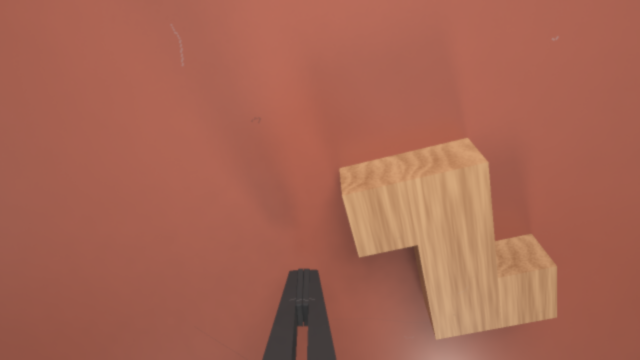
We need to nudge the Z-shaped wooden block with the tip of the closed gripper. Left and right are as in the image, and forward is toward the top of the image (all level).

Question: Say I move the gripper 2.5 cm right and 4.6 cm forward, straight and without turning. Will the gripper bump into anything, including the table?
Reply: Yes.

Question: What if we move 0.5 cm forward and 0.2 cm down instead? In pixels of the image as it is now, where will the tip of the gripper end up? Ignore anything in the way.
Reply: (304, 266)
